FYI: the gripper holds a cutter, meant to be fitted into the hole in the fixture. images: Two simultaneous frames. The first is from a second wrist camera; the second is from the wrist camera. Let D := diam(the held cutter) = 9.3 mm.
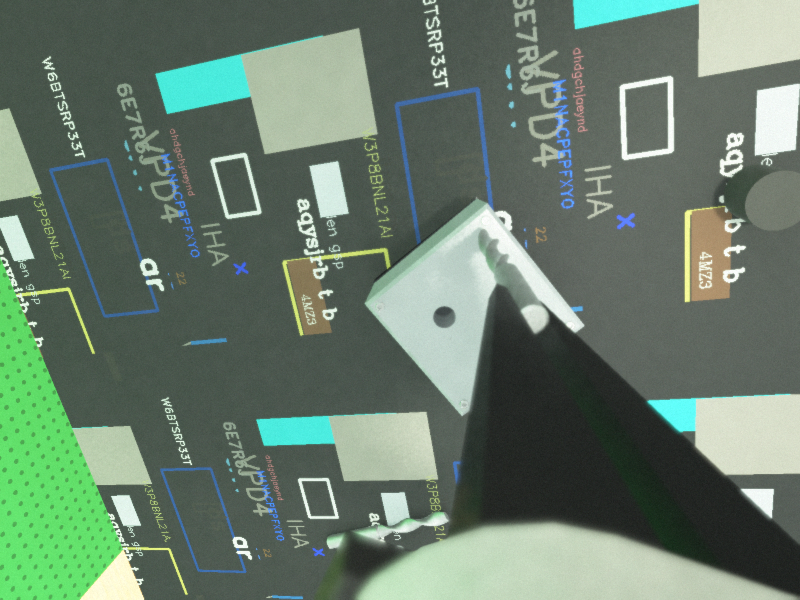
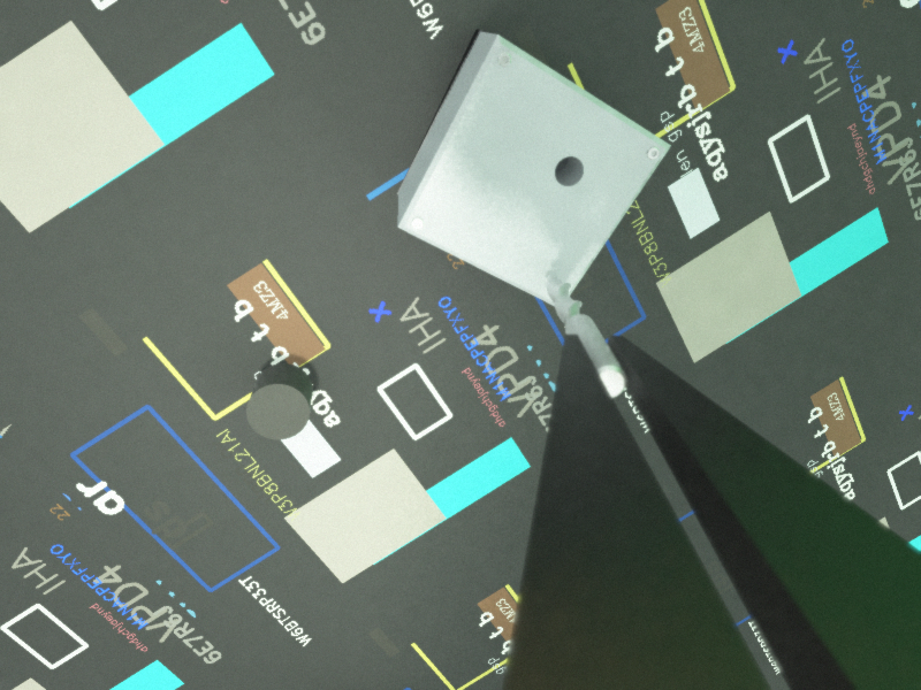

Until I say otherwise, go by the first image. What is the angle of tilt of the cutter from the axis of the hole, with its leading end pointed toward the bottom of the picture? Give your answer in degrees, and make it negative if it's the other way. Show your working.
Leading end at (485, 237)
50 mm back along its center line: (505, 272)
If it were straight, that would be at (500, 253)
The difference has a component of 19.4 px toward the bottom of the picture
At about 2.72 px/mm, that's 19.4 / 2.72 = 7.1 mm
Its rear end leans asin(7.1 / 50) = 8° that way, so its leading end points toward the top of the picture
=> -8
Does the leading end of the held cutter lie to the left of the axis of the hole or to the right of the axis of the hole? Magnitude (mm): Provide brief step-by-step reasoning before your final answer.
Leading end at (485, 237), hole at (444, 317)
Gap along the axis ≈ 4.7 mm
Pushed straight in, it lands at (484, 236)
Its miss has a component of 37.5 px right
Scale that way ≈ 2.13 px/mm
Offset = 37.5 / 2.13 = 17.6 mm
=> Right, 17.6 mm
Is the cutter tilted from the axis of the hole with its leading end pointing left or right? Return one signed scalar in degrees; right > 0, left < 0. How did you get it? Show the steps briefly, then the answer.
Leading end at (485, 237)
50 mm back along its center line: (505, 272)
If it were straight, that would be at (500, 253)
The difference has a component of 5.6 px right
At about 2.77 px/mm, that's 5.6 / 2.77 = 2.0 mm
Its rear end leans asin(2.0 / 50) = 2° that way, so its leading end points left
=> -2
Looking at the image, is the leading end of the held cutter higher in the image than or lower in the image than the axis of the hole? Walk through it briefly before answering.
Leading end at (485, 237), hole at (444, 317)
Gap along the axis ≈ 4.7 mm
Pushed straight in, it lands at (484, 236)
Its miss has a component of 80.9 px toward the top of the picture
Scale that way ≈ 2.09 px/mm
Offset = 80.9 / 2.09 = 38.7 mm
=> Higher
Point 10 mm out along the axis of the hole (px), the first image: (445, 322)
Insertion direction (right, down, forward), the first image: [0.05, -0.23, 0.97]
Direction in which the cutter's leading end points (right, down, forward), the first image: [0.01, -0.37, 0.93]
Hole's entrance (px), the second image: (569, 171)
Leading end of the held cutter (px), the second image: (556, 283)
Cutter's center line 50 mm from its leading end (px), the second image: (578, 324)
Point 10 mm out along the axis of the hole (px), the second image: (576, 177)
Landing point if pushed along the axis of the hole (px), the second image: (553, 278)
